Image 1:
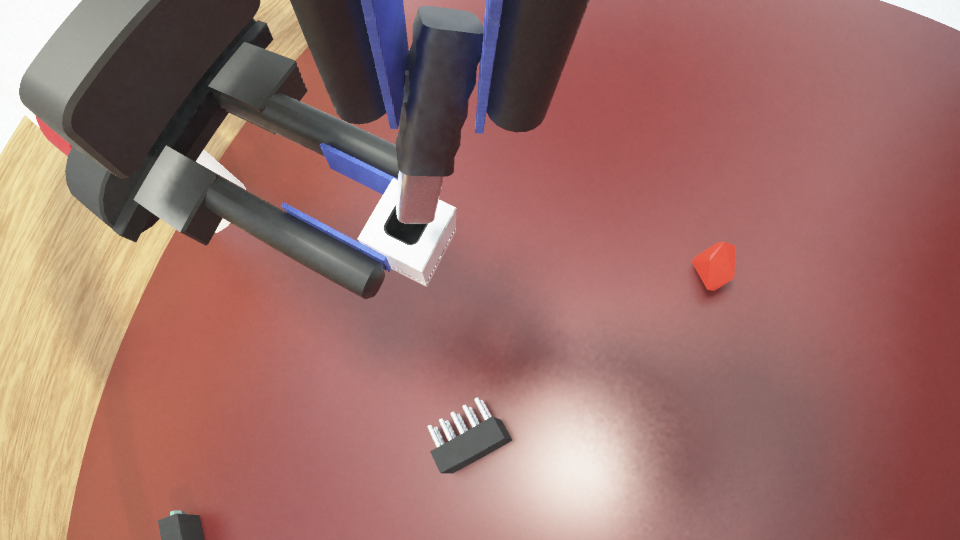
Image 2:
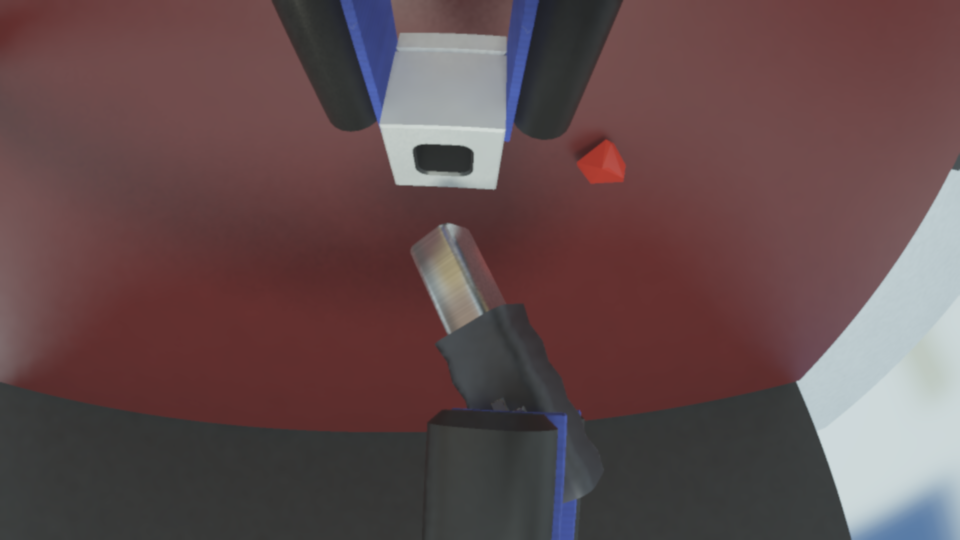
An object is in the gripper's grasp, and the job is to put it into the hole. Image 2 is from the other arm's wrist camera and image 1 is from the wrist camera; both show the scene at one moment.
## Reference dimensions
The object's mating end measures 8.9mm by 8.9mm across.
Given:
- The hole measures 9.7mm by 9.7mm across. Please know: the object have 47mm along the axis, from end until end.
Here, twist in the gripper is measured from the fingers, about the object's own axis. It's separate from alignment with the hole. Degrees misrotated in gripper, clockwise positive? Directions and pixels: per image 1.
-13°
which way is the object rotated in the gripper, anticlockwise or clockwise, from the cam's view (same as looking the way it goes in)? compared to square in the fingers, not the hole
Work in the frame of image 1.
anticlockwise
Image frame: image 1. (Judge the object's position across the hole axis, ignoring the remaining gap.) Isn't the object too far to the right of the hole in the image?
Yes
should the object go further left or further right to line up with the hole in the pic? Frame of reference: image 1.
further left
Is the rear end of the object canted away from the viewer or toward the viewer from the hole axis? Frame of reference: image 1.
Away
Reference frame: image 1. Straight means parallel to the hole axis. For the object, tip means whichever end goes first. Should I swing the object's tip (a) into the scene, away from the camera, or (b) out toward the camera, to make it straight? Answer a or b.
a
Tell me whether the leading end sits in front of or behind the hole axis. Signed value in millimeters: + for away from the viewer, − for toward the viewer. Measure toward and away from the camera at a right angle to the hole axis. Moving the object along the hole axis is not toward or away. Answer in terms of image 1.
-2.3
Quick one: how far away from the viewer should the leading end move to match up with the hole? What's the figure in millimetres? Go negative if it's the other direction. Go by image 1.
2.3
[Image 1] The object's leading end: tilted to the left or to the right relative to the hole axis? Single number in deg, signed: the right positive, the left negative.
-17
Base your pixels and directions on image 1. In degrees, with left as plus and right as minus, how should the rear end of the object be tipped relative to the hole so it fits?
+17°
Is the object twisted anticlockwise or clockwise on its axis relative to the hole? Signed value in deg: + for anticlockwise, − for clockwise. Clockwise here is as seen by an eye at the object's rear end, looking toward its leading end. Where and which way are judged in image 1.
34
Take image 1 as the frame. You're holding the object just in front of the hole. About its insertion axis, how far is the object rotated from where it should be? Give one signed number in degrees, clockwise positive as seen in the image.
-34°
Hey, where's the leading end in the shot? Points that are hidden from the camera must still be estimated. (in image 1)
(414, 210)
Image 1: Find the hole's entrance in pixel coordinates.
(406, 222)
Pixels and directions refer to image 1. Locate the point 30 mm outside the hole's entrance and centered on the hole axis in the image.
(392, 175)
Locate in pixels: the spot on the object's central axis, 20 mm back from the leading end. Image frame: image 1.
(426, 141)
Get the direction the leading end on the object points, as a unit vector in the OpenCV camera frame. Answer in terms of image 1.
[-0.23, 0.61, 0.76]
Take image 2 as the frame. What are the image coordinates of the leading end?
(439, 239)
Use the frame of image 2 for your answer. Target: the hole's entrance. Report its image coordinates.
(443, 161)
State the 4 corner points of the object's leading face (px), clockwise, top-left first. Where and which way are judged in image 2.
(406, 250), (443, 221), (470, 229), (435, 254)
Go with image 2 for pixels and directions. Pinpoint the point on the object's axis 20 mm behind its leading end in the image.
(489, 344)
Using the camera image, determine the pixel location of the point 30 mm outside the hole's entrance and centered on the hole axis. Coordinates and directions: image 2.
(429, 330)
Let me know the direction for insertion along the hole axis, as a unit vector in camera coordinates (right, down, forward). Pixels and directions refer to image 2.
[0.04, -0.95, 0.29]
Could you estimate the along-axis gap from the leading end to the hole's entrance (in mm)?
13.6
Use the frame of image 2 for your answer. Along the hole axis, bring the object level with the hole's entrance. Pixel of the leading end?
(445, 171)
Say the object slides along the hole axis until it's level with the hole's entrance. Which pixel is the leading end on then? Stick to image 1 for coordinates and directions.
(418, 228)
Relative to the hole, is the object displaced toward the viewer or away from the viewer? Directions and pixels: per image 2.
Away from the viewer
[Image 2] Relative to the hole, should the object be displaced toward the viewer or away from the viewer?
Toward the viewer
